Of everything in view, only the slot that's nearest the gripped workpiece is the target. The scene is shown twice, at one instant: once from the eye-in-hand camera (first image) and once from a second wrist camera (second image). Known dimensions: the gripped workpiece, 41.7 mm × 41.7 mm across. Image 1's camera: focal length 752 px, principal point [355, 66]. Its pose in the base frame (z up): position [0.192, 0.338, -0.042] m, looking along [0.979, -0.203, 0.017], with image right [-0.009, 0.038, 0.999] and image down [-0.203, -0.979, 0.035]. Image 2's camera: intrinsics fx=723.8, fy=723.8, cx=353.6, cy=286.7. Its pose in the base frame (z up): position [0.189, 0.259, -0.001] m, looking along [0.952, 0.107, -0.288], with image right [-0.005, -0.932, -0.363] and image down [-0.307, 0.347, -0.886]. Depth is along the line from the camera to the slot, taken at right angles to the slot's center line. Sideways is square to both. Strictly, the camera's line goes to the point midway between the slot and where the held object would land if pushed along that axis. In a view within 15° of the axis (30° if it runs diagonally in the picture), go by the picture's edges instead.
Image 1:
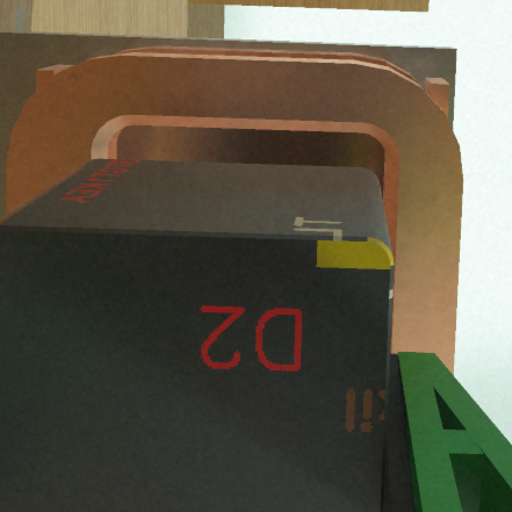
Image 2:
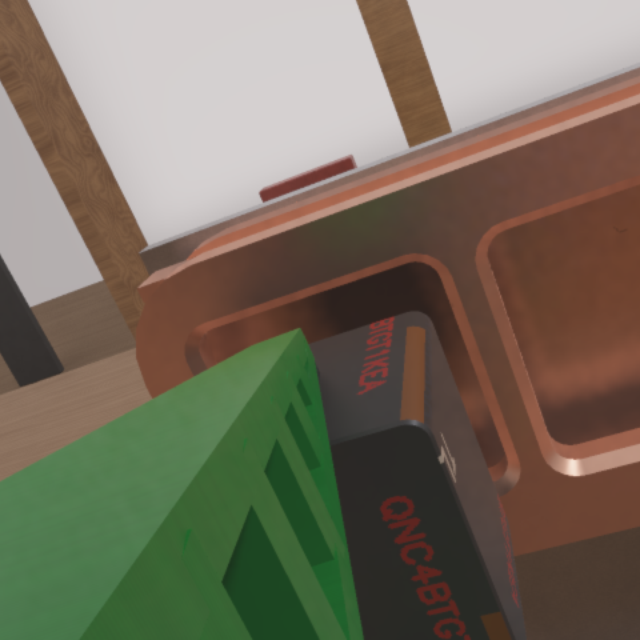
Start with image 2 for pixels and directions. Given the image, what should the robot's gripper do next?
It's lined up and straight, so push it straight in.

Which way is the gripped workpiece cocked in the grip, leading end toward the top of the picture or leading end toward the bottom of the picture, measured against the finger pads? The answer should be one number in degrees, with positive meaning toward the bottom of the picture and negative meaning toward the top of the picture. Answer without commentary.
0
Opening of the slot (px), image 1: [243, 268]
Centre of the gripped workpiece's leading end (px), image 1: [227, 307]
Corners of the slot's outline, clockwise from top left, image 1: [103, 126], [388, 135], [377, 405], [102, 398]
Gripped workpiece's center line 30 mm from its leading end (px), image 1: [181, 429]
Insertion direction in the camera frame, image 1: [-0.01, -0.09, 1.00]
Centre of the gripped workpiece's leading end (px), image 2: [345, 461]
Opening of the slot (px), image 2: [353, 412]
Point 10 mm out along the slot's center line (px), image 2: [347, 443]
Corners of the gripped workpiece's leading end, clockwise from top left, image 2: [172, 387], [426, 305], [513, 534], [277, 592]
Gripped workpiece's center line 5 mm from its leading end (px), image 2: [341, 480]
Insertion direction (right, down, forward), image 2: [0.10, -0.34, 0.93]
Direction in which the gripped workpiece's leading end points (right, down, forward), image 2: [0.10, -0.34, 0.93]
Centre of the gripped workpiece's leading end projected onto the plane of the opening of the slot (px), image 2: [354, 413]
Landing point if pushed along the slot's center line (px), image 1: [242, 269]
